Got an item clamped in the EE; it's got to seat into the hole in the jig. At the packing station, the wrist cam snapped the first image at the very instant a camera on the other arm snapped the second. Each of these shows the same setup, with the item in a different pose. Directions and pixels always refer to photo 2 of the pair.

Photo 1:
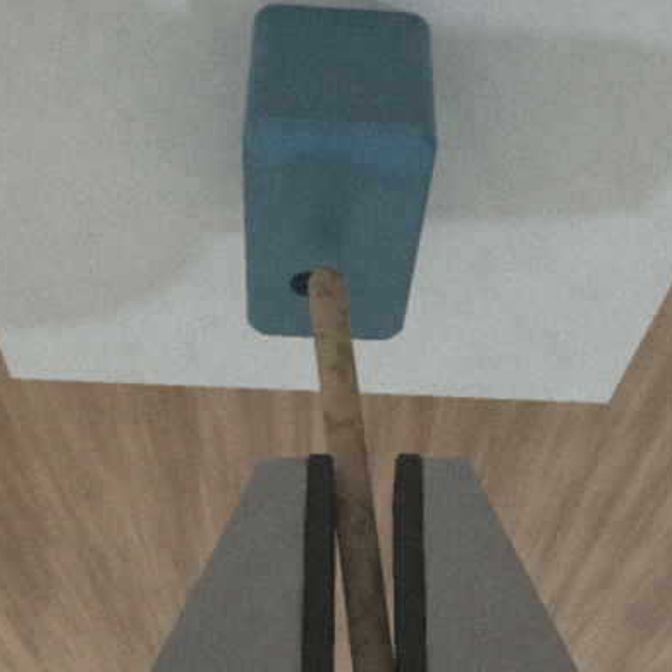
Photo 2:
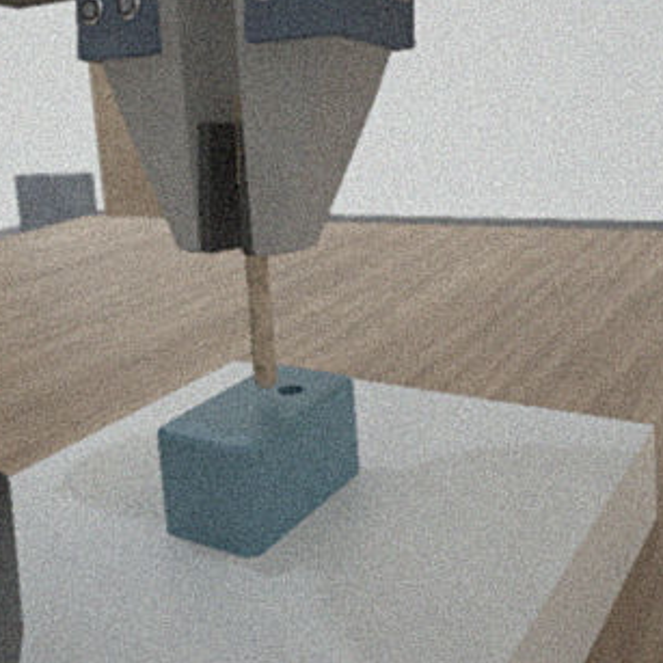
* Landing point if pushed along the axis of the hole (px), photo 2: (267, 398)
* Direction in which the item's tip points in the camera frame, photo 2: [0.07, 0.99, -0.12]

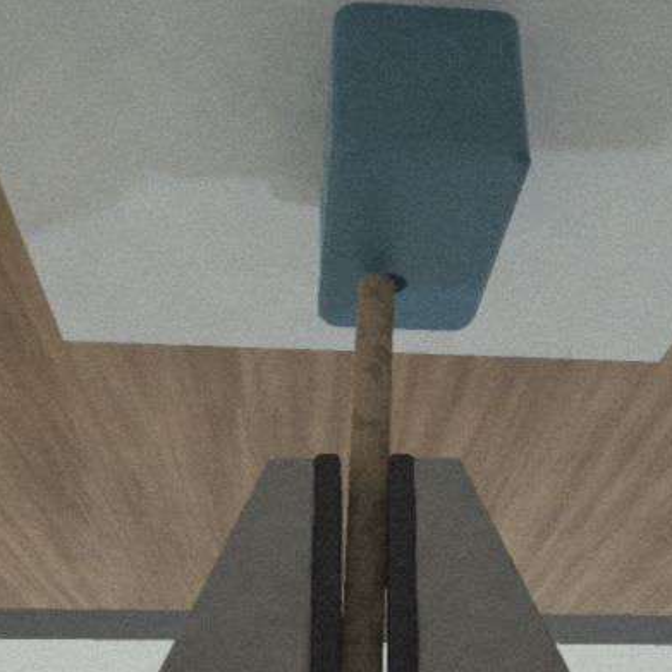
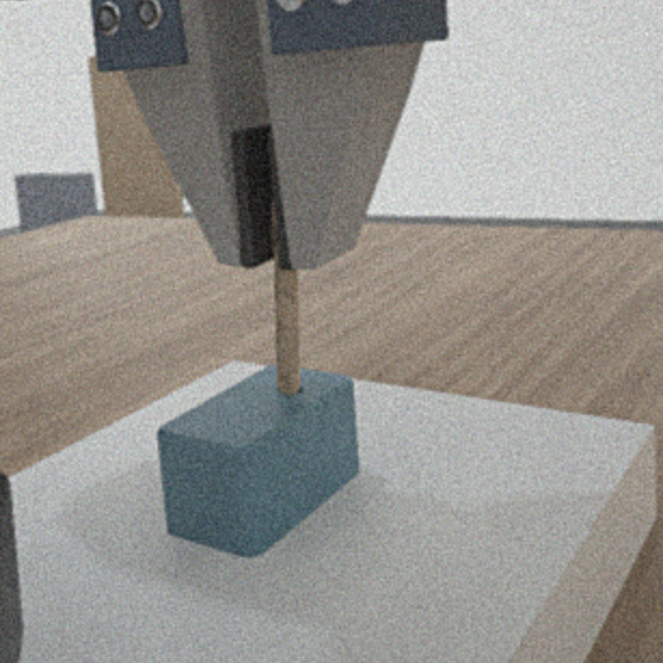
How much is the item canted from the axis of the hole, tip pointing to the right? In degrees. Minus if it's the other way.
-3
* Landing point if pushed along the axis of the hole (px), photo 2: (288, 396)
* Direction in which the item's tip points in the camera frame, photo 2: [0.03, 0.99, 0.11]

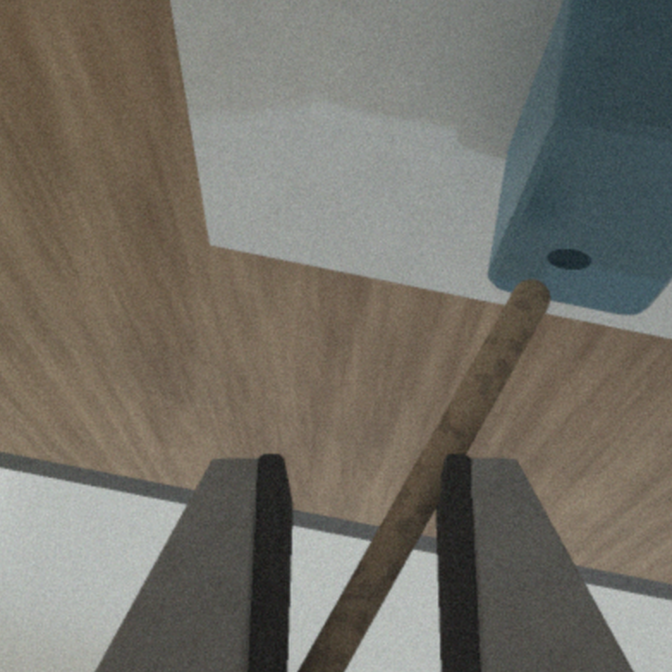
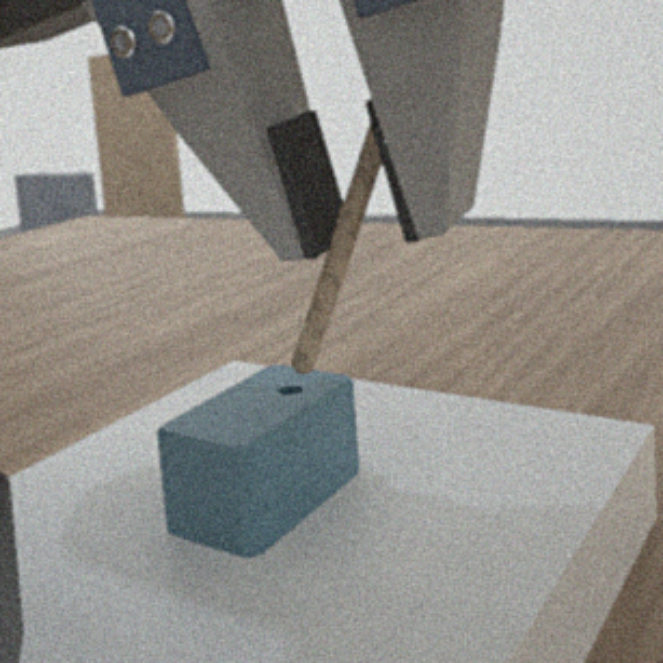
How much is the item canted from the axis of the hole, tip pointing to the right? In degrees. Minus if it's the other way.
-22
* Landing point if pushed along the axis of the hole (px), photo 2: (301, 394)
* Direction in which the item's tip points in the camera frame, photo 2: [-0.28, 0.94, 0.17]

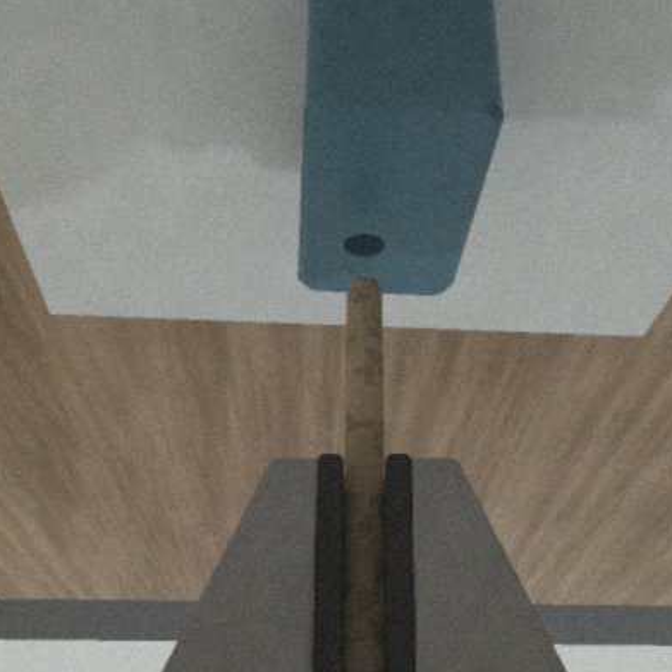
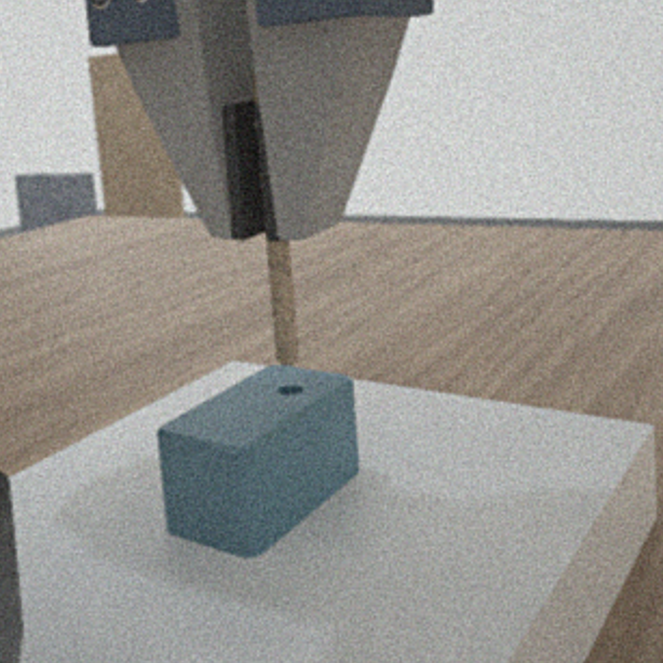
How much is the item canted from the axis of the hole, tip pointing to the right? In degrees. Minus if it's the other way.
0
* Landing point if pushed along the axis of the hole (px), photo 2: (290, 390)
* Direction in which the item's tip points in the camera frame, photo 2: [0.09, 0.99, 0.13]

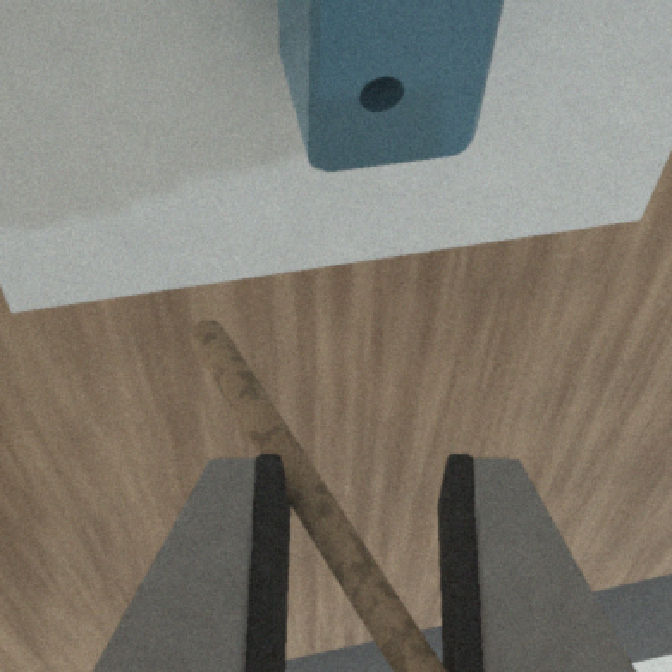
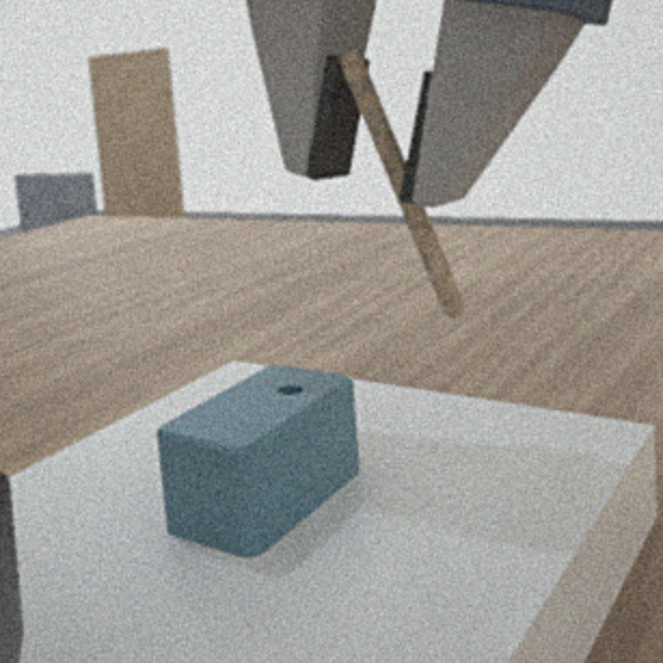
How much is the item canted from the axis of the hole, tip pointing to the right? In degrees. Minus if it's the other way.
18
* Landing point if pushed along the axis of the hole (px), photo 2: (460, 364)
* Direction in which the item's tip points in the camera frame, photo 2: [0.39, 0.92, 0.05]
